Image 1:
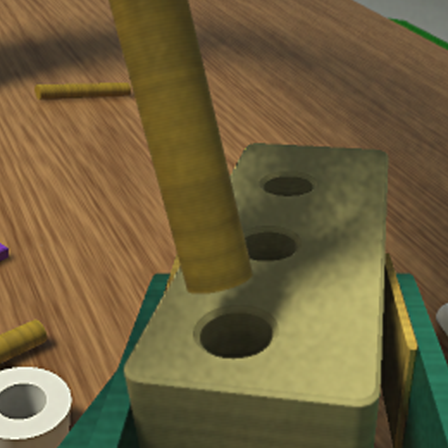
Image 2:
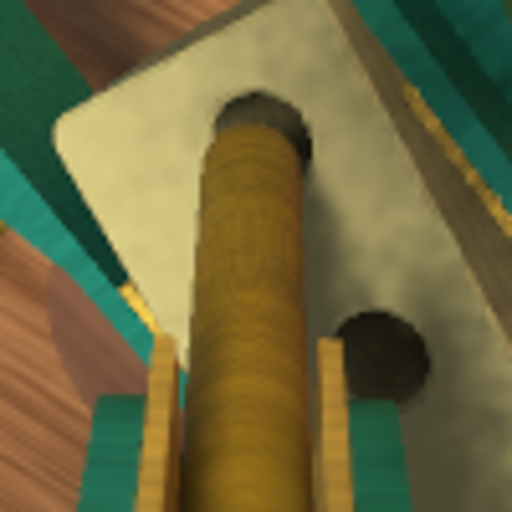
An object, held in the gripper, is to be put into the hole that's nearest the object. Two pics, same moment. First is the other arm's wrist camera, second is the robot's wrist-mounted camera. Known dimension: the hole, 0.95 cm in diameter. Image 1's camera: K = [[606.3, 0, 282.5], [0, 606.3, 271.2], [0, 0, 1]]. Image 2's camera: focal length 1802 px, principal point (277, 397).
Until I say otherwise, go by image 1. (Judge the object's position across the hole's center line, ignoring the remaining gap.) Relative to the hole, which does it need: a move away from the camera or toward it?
toward
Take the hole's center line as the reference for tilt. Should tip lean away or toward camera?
away
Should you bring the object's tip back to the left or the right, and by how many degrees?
The left, 10°
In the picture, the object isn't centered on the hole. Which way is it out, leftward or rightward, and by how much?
Leftward, 2 mm
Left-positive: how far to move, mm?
-2 mm
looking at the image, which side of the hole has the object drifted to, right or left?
left
